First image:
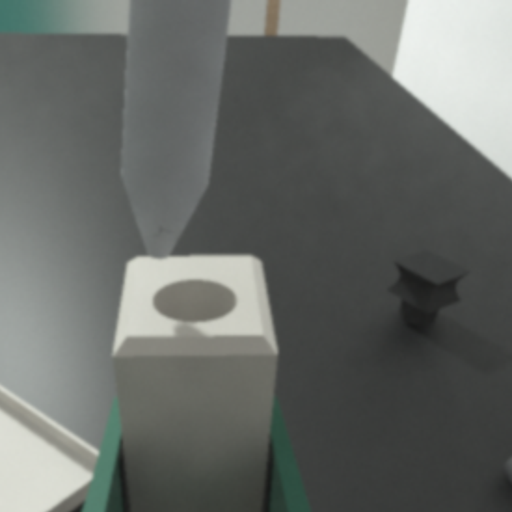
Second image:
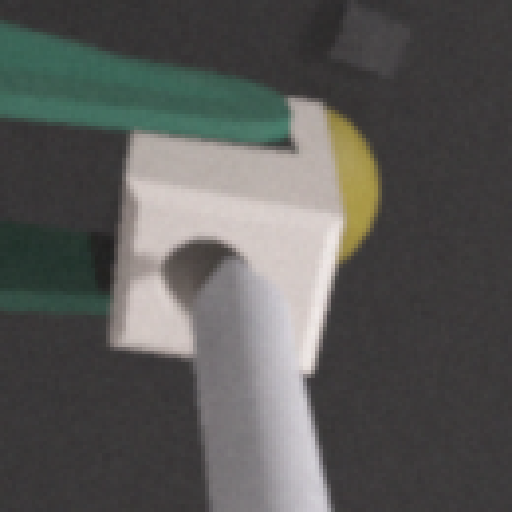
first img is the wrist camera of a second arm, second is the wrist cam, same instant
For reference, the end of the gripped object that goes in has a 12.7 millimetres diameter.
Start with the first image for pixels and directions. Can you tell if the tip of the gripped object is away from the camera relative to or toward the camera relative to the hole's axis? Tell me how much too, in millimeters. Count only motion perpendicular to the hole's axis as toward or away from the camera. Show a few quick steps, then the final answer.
The first image: leading end at (158, 255), hole at (194, 299)
The second image: leading end at (232, 268), hole at (206, 285)
Let g be the gap along the axis, d the offset away from the first image's camera, and s the offset to the right in the first image
s ≈ -5.6 mm
In the first image it looks 6.8 mm out along the axis: 0.87 g + 0.49 d + 0.02 s = 6.8
In the second image it looks 3.4 mm across the axis (right is positive): 1.0 d - 0.08 s = 3.4
Solving: g = 6.3 mm, d = 3.0 mm
=> away, 3.0 mm
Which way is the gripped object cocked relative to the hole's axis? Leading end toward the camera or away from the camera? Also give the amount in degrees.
toward, 5°
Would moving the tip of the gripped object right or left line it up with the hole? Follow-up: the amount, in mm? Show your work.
Leading end at (158, 255), hole at (194, 299)
Gap along the axis ≈ 6.3 mm
Pushed straight in, it lands at (159, 291)
Its miss has a component of 34.6 px left
Scale that way ≈ 6.18 px/mm
Offset = 34.6 / 6.18 = 5.6 mm
=> right, 5.6 mm
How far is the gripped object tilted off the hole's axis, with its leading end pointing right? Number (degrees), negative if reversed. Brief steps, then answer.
Leading end at (158, 255)
30 mm back along its center line: (178, 25)
If it were straight, that would be at (146, 26)
The difference has a component of 31.6 px right
At about 7.98 px/mm, that's 31.6 / 7.98 = 4.0 mm
Its rear end leans asin(4.0 / 30) = 8° that way, so its leading end points left
=> -8
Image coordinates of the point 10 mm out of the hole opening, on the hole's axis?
(194, 239)
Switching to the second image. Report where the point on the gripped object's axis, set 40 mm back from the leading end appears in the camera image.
(261, 458)
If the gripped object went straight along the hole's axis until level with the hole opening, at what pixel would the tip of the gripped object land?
(232, 249)
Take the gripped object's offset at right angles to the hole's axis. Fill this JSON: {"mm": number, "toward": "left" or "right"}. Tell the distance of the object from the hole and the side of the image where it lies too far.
{"mm": 3.6, "toward": "right"}
